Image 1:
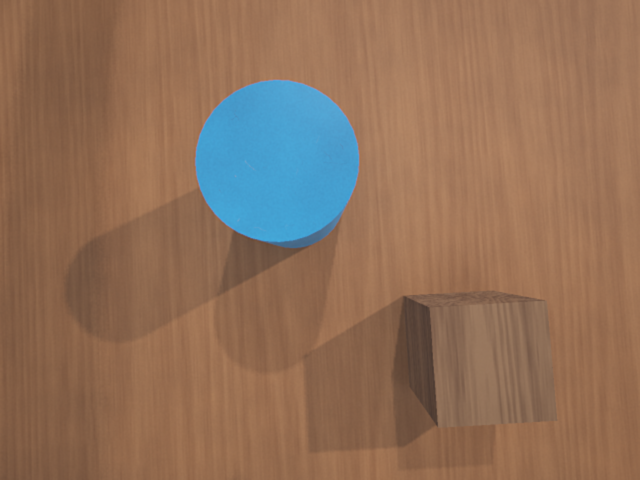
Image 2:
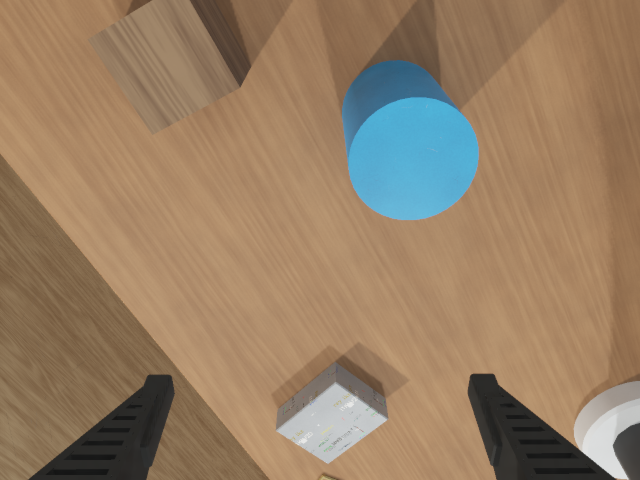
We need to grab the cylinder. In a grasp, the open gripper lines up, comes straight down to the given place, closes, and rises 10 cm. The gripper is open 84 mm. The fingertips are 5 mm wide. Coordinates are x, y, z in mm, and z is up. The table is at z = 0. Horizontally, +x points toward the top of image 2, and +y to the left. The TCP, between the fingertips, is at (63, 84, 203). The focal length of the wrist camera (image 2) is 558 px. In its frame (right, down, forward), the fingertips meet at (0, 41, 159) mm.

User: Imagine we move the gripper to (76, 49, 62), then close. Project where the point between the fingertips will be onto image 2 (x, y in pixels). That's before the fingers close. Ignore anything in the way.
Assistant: (391, 163)

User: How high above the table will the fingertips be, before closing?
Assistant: 62 mm

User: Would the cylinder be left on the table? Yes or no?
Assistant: No
